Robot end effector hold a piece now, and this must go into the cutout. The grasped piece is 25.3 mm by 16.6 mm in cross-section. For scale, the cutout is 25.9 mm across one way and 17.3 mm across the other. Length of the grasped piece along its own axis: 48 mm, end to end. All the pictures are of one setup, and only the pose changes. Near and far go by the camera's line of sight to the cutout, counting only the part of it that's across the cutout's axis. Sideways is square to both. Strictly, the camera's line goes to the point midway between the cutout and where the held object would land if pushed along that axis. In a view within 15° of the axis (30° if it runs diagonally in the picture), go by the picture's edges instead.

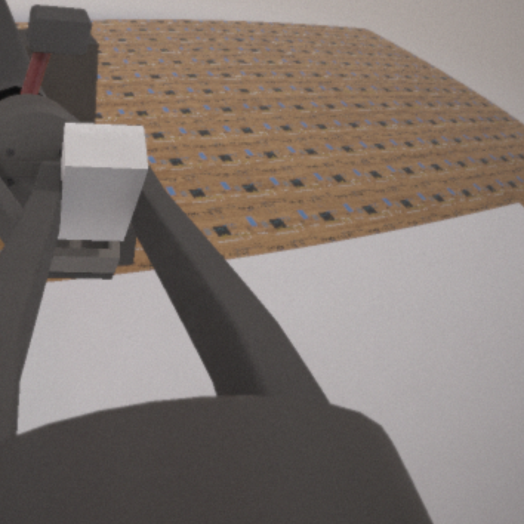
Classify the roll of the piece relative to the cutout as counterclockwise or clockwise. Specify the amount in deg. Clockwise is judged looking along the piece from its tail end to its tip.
0°

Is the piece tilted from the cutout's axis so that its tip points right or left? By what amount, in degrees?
0°

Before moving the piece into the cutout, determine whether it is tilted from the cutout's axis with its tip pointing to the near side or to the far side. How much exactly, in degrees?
0°
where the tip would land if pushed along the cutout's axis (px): (87, 233)

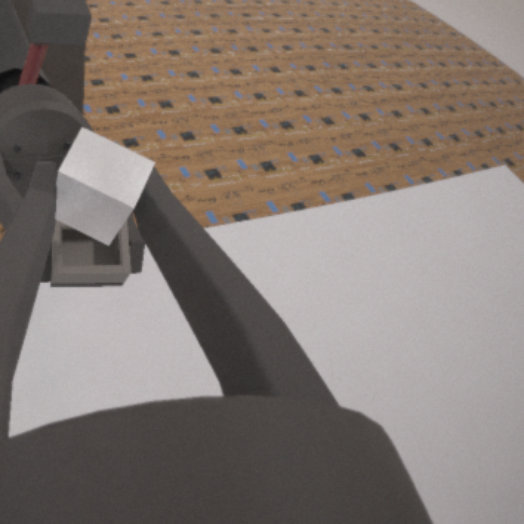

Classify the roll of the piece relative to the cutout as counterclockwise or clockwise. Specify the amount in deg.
28° clockwise

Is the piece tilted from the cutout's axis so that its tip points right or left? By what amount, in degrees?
2° left

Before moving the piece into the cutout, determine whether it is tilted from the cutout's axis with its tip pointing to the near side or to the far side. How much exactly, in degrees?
6° to the far side
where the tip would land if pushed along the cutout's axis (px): (81, 239)

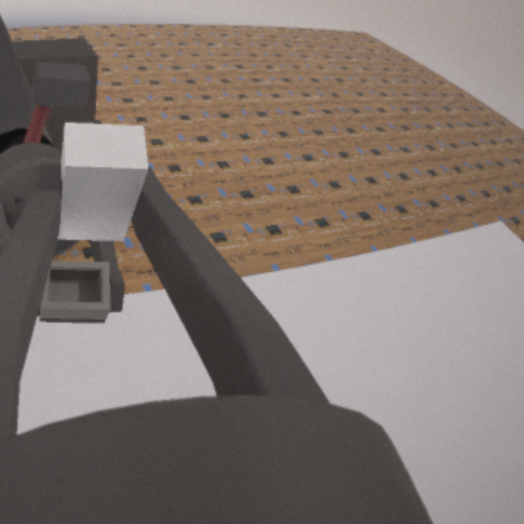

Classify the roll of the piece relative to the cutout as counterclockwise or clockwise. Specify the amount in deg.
0°

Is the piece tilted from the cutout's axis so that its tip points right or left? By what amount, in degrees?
0°

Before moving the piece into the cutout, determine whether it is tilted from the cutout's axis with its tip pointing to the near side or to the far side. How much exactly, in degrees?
0°
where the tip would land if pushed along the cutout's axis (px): (75, 284)

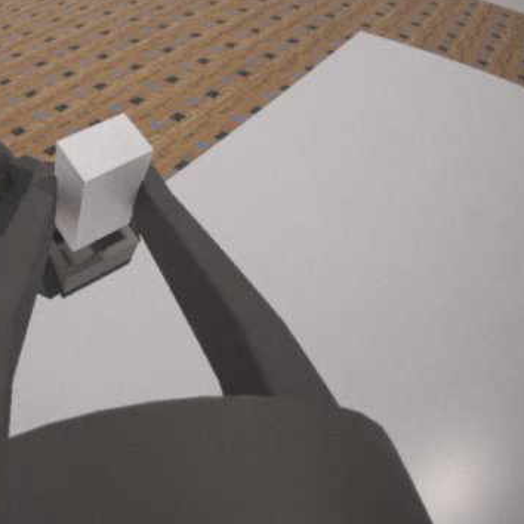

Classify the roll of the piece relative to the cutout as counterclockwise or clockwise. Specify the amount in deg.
0°

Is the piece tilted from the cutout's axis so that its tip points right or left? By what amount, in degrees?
0°

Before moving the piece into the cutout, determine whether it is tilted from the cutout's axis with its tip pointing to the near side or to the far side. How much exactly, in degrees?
0°
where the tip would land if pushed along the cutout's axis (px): (87, 234)

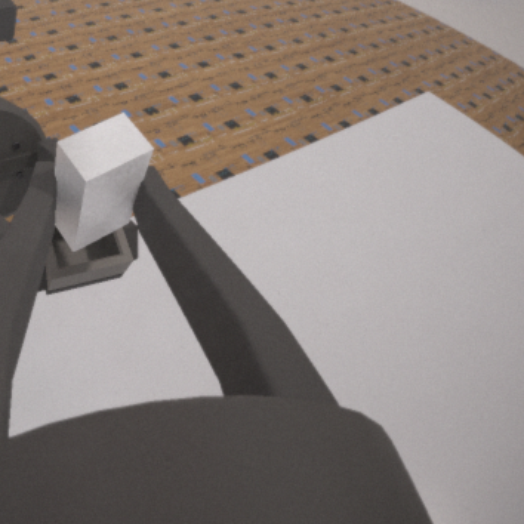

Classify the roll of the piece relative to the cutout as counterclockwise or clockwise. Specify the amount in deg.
15° counterclockwise

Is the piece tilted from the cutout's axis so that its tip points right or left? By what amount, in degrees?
5° right

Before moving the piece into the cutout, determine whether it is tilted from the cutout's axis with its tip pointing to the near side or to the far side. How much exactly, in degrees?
3° to the near side
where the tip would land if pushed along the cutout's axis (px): (84, 233)

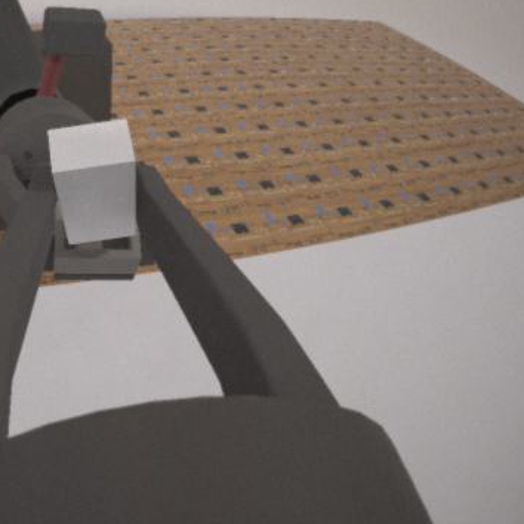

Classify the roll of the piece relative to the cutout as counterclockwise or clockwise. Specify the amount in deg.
6° counterclockwise

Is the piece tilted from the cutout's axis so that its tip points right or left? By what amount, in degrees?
8° right
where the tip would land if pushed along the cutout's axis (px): (97, 233)

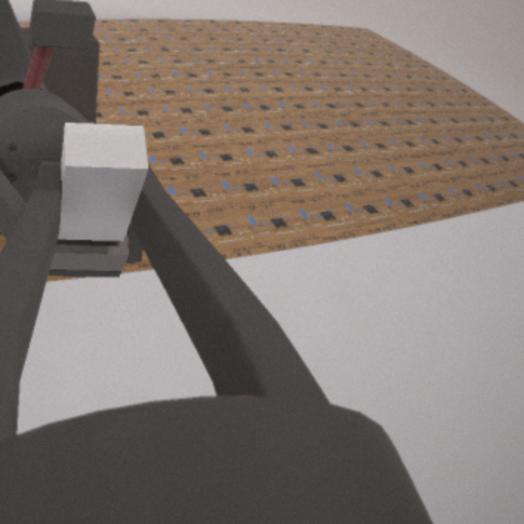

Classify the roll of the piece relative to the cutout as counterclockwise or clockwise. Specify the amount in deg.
0°

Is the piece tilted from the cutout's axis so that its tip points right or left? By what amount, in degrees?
0°

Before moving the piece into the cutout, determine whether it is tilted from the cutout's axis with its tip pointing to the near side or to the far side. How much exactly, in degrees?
0°
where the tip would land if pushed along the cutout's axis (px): (89, 223)

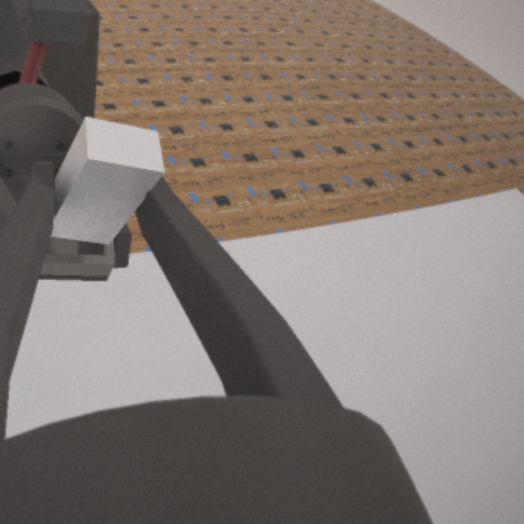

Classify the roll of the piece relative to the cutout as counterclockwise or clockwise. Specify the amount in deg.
0°

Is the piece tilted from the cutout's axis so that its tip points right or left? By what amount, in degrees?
12° left

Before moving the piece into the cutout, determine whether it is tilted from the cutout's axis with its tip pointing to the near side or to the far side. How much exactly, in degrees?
9° to the near side
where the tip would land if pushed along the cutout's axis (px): (73, 239)
